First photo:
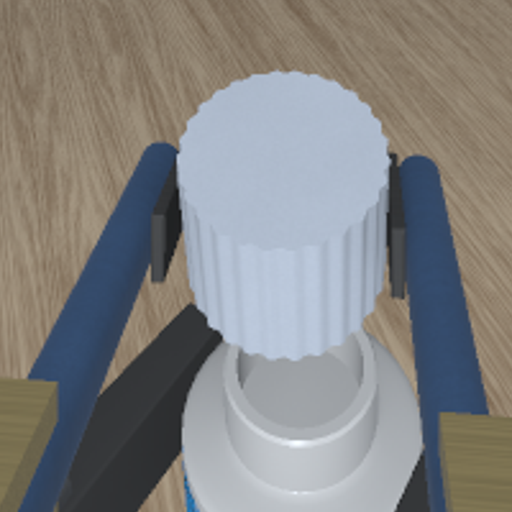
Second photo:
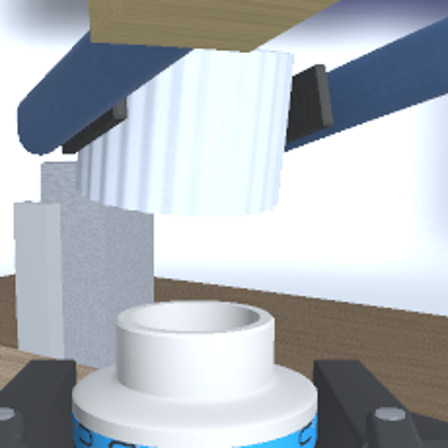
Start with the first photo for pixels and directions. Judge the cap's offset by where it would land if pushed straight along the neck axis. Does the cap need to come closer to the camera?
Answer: Yes.
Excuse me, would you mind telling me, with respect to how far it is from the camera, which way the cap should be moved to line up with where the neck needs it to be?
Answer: Nearer the camera
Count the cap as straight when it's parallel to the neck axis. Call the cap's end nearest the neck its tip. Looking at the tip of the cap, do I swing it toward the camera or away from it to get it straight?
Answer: Toward
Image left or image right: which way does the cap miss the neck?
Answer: Image left
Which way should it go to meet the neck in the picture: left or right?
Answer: Right
